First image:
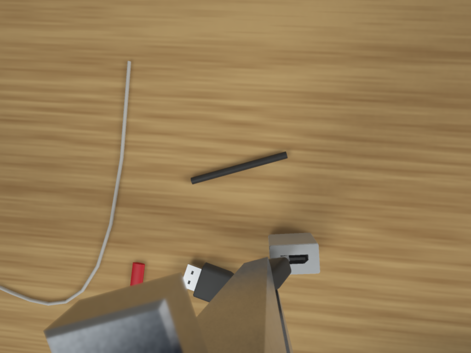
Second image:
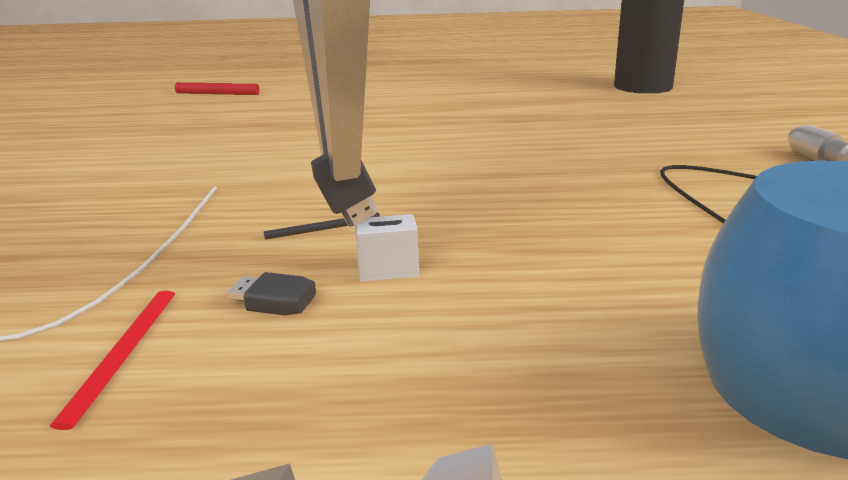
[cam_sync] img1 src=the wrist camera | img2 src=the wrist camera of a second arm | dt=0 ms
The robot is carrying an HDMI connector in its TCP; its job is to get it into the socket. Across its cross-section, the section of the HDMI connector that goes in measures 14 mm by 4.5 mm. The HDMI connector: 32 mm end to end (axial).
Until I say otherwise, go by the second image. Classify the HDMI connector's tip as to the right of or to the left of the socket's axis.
left
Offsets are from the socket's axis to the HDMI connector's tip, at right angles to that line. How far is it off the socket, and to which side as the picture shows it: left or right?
9.1 mm to the left
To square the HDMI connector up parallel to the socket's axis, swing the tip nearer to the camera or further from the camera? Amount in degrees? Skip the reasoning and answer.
nearer, 1.3°
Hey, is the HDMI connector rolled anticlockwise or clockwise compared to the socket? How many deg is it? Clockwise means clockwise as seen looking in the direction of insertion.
anticlockwise, 13.1°
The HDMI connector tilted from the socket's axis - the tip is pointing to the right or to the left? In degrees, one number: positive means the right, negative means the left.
21.7
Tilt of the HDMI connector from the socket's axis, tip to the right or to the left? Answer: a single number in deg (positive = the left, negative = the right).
-21.7
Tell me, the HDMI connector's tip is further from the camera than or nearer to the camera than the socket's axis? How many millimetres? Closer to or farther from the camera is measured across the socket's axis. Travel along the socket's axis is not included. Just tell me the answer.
nearer, 0.2 mm
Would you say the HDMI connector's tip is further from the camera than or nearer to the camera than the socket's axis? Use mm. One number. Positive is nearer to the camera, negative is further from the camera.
0.2
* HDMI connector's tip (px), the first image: (277, 261)
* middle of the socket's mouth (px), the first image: (294, 259)
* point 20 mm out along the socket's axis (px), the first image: (299, 274)
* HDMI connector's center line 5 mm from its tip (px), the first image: (273, 264)
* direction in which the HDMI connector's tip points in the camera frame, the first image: [0.44, -0.07, 0.90]
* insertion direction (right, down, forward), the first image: [0.07, -0.05, 1.00]
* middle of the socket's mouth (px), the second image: (385, 223)
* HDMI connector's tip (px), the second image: (363, 218)
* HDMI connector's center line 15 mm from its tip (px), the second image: (348, 188)
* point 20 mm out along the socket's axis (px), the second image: (383, 179)
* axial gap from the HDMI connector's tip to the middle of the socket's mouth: 2.8 mm
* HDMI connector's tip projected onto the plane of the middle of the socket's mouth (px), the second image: (364, 224)
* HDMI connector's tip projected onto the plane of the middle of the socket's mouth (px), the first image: (276, 259)
